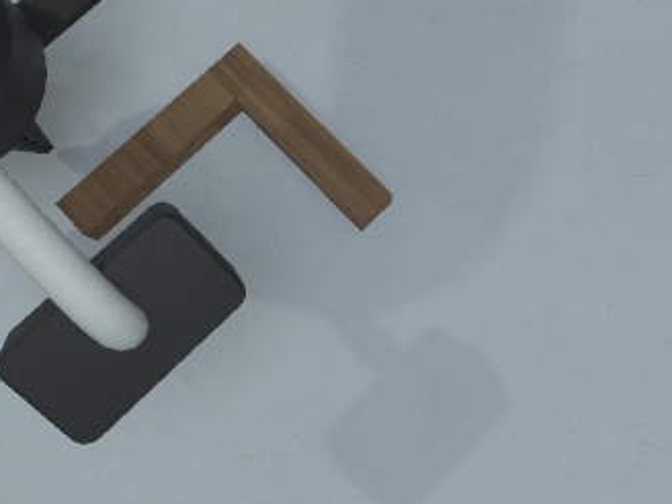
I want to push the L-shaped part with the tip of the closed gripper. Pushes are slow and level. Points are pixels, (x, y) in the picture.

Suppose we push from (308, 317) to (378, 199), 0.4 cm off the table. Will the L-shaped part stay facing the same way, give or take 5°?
No.

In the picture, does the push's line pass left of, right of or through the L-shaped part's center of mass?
Right of it

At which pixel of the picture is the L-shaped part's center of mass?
(231, 145)

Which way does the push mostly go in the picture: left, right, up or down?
up
